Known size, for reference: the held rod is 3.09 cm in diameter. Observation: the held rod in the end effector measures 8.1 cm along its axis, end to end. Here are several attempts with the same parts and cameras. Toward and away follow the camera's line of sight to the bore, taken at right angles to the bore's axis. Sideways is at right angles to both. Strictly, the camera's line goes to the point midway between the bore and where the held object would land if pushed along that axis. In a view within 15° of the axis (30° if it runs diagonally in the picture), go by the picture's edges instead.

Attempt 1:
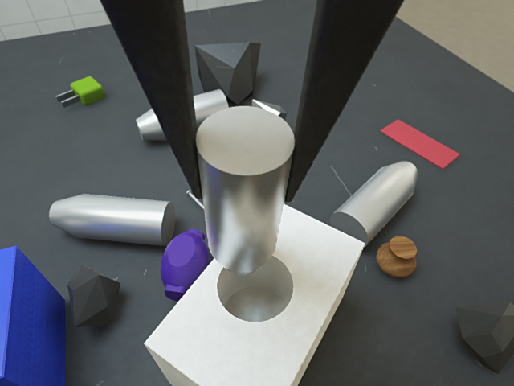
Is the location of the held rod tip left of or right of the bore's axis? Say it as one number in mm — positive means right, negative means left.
-6.1
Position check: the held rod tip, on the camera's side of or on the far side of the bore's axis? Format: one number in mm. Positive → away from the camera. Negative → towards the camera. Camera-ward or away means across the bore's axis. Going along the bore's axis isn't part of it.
13.7

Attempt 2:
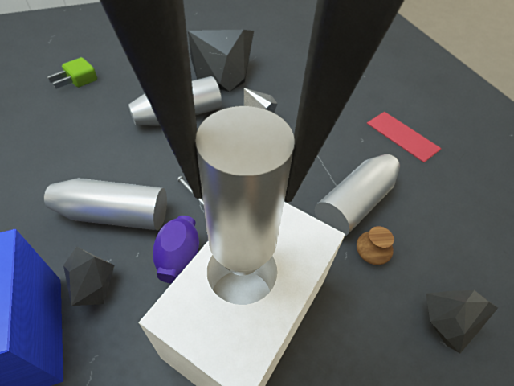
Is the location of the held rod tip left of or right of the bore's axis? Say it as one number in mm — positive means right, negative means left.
-0.1
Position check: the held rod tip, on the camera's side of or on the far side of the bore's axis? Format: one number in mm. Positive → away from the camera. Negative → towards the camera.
2.2

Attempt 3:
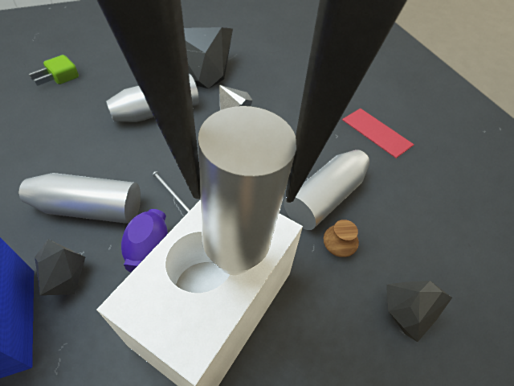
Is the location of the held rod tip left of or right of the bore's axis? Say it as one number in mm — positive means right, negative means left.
17.5
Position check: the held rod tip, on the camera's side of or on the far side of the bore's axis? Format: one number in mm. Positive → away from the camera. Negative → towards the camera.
-7.7

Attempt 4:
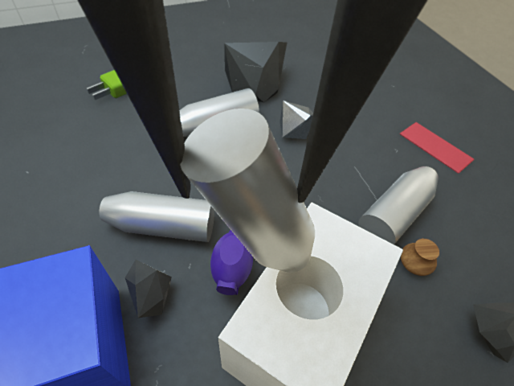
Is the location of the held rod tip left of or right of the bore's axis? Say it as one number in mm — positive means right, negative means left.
-12.9
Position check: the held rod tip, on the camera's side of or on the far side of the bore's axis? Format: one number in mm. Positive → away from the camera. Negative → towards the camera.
0.8
